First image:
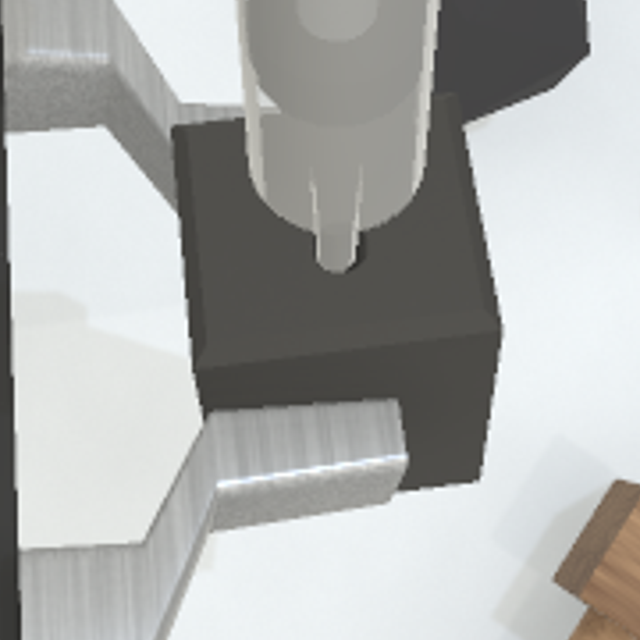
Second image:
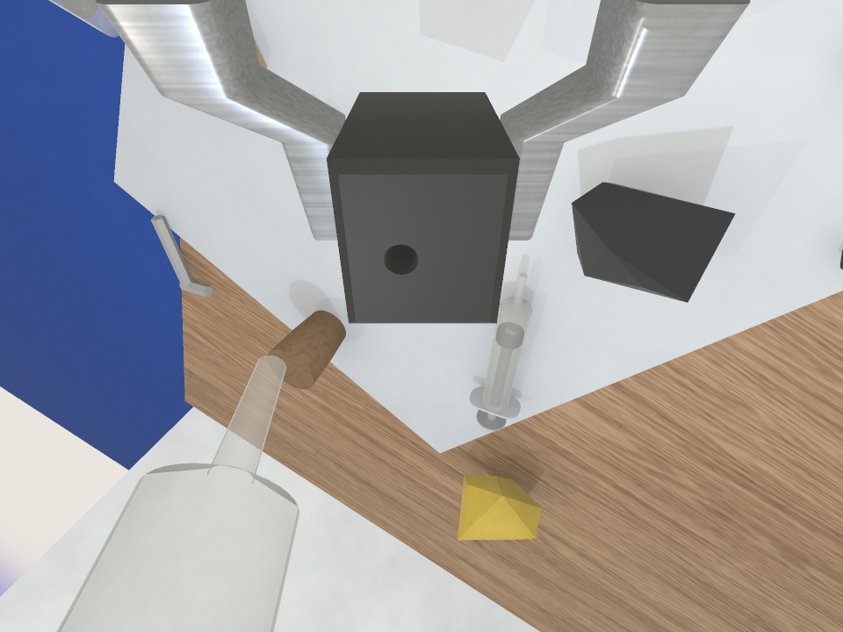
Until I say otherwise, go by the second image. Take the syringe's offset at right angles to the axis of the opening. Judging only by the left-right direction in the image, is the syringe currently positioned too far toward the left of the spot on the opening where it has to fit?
Yes
